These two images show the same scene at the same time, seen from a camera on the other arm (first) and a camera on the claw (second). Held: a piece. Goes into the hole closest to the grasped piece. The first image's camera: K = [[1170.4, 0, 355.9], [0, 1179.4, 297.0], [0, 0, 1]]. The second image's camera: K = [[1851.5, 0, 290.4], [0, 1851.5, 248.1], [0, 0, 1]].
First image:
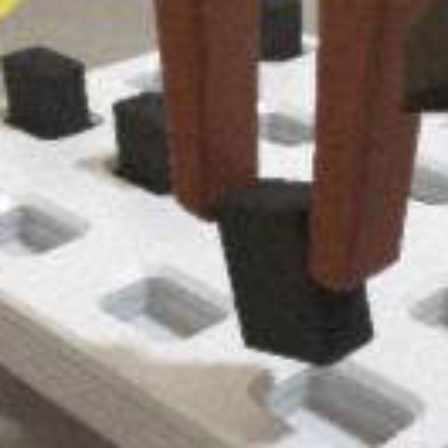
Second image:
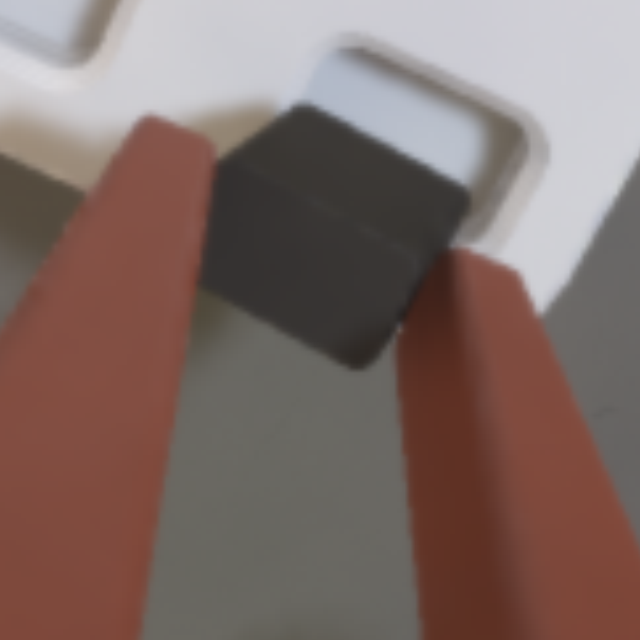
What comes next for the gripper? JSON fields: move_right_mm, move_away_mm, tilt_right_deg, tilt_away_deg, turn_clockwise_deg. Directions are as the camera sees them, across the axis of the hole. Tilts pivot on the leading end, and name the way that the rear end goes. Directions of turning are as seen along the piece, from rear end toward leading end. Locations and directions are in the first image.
{"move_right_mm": 3.8, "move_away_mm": -0.6, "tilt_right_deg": 9, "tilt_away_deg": -10, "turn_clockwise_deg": 1}
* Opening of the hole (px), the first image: (336,398)
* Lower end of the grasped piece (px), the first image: (308,342)
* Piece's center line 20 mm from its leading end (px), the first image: (281,208)
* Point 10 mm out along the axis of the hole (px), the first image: (335,339)
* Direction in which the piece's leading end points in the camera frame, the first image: [0.17, 0.92, 0.36]
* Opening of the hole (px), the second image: (403,155)
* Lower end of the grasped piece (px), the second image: (360,196)
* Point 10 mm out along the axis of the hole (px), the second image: (403,192)
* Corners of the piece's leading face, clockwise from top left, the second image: (296,93), (479,191), (424,297), (245,200)
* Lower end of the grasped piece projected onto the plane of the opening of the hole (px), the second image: (362,161)
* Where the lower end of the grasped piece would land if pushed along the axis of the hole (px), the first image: (309,396)
